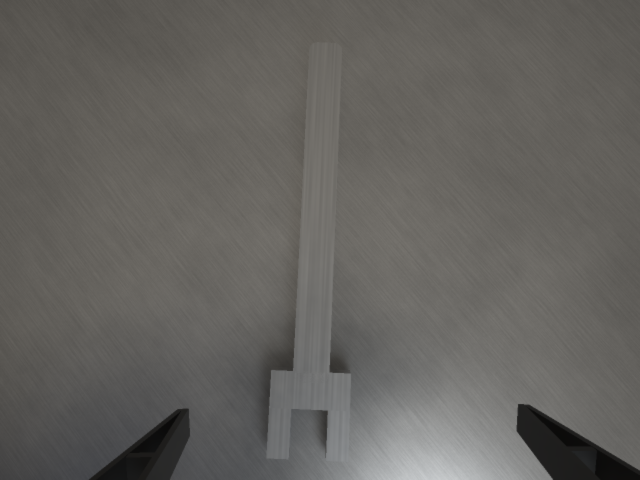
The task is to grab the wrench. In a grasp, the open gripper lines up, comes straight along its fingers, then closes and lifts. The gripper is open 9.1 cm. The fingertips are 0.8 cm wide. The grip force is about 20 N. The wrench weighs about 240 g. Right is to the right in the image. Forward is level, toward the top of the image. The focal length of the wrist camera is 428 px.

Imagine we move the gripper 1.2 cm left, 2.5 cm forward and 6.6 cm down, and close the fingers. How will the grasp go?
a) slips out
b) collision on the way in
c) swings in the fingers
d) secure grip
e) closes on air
d

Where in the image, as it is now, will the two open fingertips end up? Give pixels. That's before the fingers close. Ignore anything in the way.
(208, 317) and (416, 315)
